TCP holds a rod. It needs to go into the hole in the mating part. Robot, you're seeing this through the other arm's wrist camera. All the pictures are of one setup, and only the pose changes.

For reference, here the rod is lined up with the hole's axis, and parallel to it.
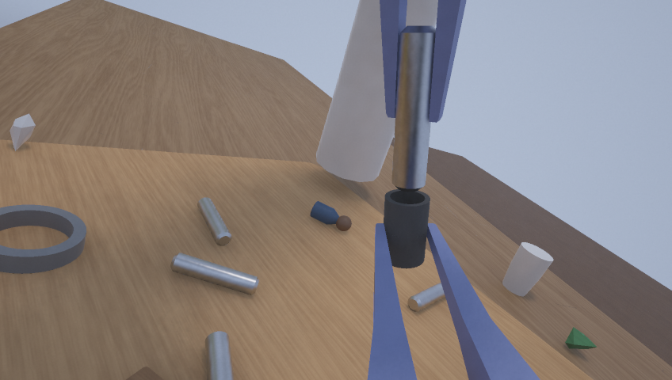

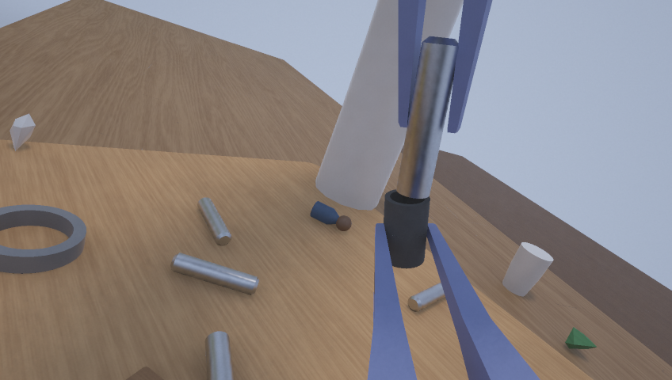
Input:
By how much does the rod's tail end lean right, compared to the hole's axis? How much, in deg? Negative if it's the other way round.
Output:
6
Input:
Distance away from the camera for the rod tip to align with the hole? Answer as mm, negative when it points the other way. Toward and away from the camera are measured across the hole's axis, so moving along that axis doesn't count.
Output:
0.8
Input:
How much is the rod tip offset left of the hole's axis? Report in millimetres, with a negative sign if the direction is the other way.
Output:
-1.5

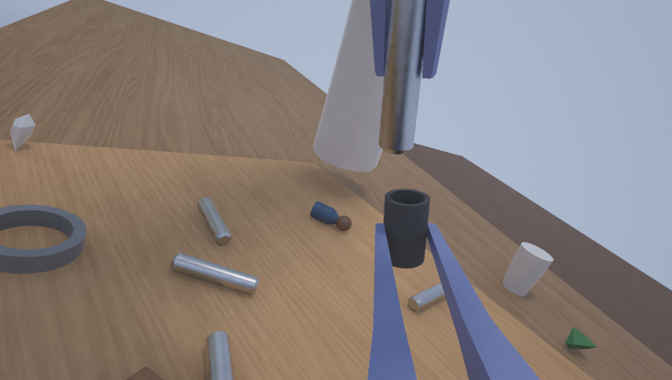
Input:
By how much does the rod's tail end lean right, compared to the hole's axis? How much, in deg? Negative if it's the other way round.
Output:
2
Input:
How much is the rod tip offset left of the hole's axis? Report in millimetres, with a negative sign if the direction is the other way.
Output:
5.0
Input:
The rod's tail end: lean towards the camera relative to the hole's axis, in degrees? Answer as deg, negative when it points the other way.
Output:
1

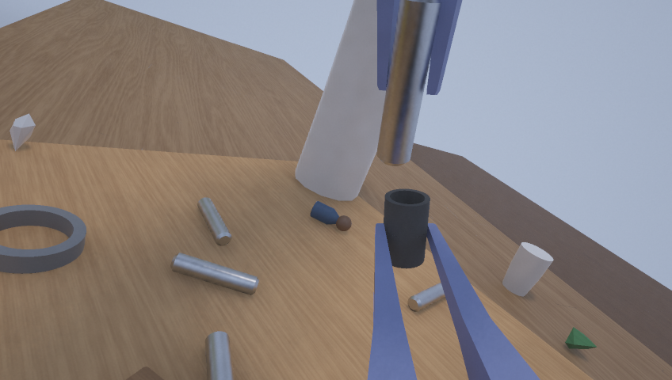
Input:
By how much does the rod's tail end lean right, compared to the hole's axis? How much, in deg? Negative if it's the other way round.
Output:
6
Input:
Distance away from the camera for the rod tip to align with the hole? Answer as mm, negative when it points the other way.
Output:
-0.6
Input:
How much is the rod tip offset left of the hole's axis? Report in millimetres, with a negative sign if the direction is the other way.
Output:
5.8
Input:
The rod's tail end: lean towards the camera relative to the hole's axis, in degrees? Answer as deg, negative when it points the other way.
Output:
9

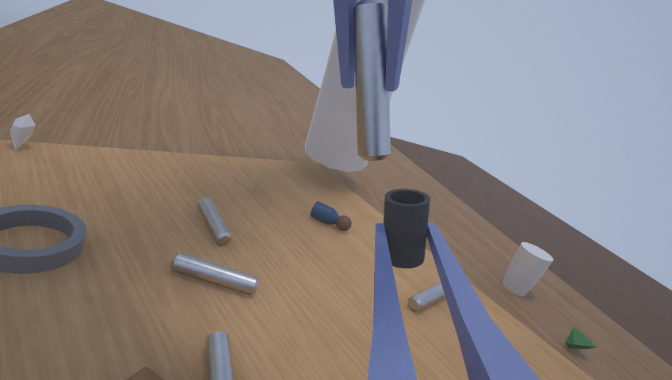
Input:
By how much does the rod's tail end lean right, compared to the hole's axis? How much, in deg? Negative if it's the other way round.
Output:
-4
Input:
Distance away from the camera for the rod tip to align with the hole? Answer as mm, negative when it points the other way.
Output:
-4.5
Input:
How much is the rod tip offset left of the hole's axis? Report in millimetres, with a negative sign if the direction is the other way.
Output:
12.1
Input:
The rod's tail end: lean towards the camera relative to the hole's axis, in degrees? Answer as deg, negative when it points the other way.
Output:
-10

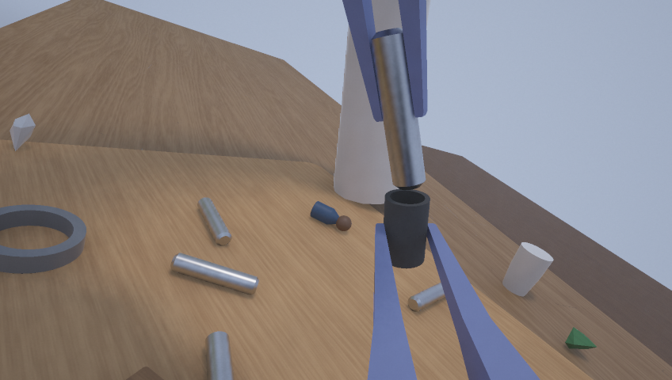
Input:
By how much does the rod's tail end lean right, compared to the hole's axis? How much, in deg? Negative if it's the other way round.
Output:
-11
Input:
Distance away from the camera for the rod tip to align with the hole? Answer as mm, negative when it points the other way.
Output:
-1.7
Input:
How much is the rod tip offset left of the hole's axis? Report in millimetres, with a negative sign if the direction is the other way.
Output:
-0.5
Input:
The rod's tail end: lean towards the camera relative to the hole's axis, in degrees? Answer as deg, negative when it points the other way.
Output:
-3

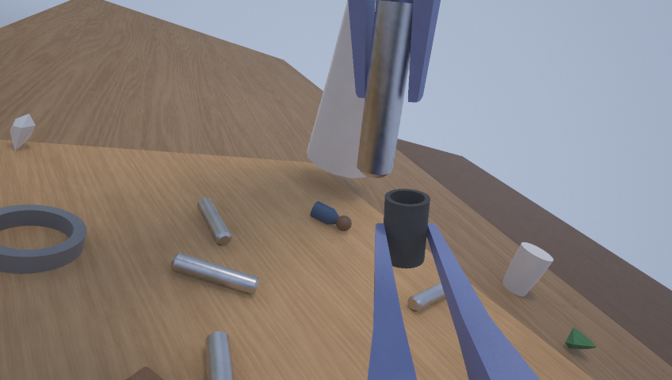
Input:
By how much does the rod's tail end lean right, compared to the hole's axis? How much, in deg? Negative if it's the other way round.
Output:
5
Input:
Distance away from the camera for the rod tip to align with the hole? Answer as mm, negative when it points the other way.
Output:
8.8
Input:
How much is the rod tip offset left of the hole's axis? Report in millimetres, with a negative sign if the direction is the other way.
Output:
11.5
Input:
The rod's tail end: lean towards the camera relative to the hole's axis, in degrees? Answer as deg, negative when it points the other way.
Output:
2

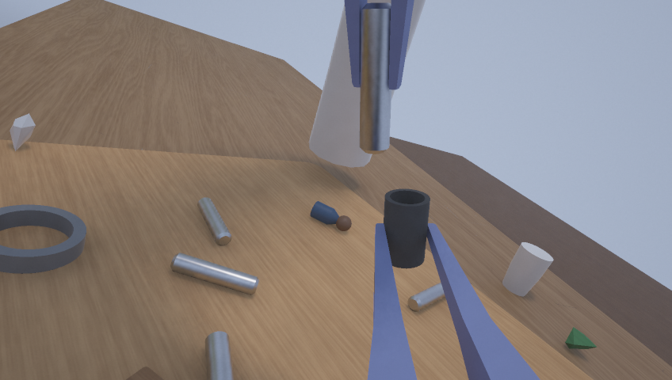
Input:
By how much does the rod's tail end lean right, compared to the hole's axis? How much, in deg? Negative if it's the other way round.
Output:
0
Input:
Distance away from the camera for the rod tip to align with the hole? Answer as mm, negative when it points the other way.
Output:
-18.3
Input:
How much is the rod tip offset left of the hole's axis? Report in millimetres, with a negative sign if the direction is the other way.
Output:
12.9
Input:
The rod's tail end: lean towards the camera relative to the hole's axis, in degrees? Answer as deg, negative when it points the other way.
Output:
1
